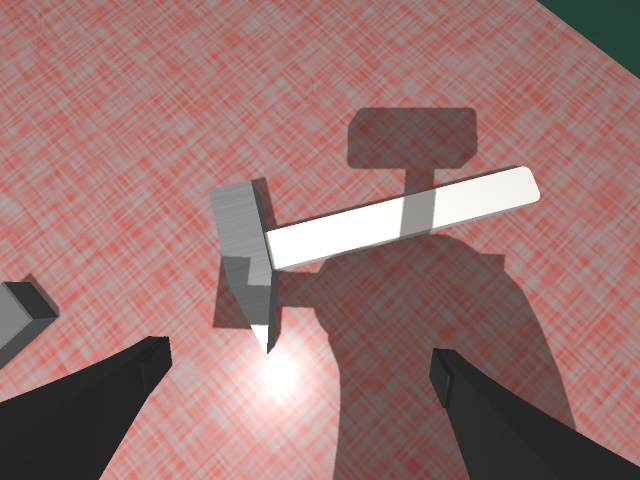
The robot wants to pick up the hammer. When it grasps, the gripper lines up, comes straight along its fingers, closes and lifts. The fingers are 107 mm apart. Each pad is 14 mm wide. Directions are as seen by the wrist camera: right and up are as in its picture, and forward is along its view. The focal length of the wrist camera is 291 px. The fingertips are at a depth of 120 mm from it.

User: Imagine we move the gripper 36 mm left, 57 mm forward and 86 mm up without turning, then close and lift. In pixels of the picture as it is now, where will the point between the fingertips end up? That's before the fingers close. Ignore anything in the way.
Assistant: [247, 177]

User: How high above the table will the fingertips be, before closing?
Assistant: 52 mm

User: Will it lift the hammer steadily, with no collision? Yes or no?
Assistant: No

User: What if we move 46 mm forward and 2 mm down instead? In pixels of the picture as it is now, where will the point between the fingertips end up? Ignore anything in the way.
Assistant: [305, 328]

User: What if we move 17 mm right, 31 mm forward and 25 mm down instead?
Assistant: [337, 379]
